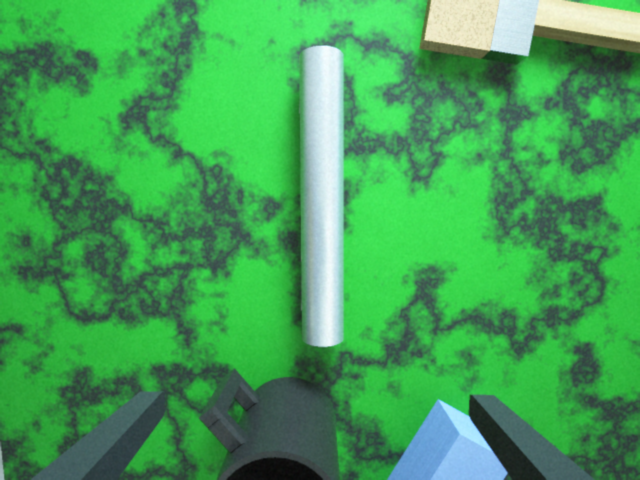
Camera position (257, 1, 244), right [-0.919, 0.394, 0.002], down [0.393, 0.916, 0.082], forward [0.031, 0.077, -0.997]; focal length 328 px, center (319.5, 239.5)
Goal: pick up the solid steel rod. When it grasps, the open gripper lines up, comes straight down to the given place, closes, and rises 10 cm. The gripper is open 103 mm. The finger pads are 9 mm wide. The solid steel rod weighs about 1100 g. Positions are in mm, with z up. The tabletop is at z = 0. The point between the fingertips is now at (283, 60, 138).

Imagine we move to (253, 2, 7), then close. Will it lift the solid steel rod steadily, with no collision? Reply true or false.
true
